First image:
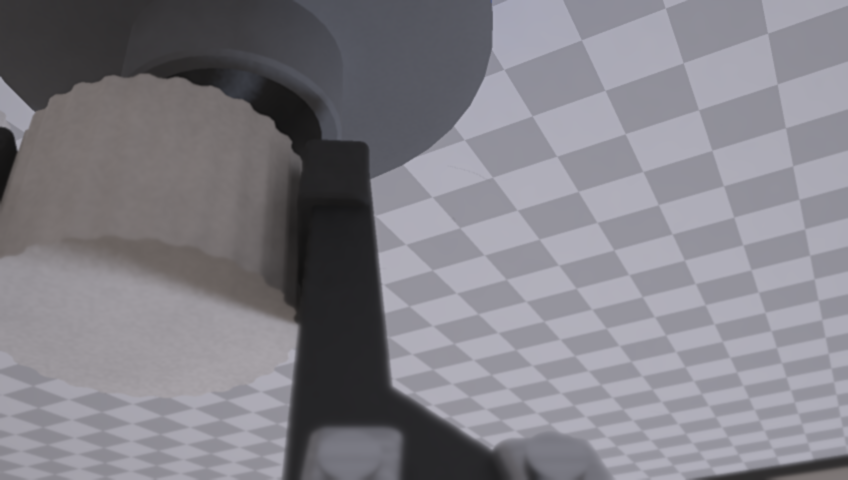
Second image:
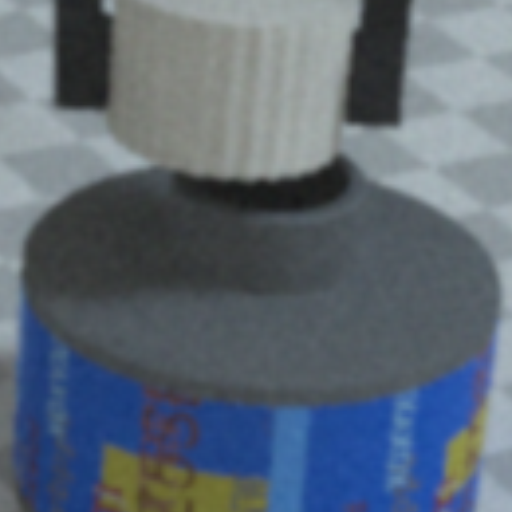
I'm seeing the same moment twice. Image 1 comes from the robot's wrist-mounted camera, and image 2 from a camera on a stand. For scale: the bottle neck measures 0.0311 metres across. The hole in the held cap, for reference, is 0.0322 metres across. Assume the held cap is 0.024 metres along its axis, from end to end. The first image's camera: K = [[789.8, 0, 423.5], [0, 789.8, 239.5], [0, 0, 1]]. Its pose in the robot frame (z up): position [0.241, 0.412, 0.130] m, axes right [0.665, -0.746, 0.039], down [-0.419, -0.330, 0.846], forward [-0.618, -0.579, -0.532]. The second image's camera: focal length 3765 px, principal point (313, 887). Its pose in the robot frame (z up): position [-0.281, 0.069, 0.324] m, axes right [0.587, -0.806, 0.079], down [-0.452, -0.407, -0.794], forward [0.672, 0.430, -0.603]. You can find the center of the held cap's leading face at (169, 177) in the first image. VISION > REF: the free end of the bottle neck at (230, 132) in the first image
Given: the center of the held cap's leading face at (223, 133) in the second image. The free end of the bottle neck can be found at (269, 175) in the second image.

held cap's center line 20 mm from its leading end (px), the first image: (148, 301)
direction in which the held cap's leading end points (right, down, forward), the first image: [-0.07, -0.80, 0.60]
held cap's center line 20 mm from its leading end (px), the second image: (234, 9)
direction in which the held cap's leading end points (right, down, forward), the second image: [-0.10, 0.84, 0.53]
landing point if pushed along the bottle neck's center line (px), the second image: (220, 175)
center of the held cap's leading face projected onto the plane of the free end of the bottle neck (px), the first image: (175, 136)

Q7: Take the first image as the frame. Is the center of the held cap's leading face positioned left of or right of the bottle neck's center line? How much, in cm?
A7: left, 0.73 cm

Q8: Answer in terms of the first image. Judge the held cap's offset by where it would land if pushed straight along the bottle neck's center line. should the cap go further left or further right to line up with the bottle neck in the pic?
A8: further right

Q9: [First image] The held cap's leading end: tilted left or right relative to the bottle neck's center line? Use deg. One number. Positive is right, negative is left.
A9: 0.0

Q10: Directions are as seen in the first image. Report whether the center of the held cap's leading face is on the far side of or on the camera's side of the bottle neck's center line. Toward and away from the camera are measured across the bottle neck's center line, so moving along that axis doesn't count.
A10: far side

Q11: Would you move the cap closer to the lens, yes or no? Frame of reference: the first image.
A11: Yes

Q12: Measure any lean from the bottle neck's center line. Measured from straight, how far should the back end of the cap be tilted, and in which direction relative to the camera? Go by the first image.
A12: 5.0°, away from the camera

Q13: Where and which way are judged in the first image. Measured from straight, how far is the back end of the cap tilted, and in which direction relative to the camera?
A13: 5.0°, toward the camera

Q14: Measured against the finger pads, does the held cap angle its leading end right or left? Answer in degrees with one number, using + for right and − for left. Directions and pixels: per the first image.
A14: -1.9

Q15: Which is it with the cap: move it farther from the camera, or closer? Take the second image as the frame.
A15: Move it farther from the camera, 1.4 mm.

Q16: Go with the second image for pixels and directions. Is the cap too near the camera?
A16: Yes
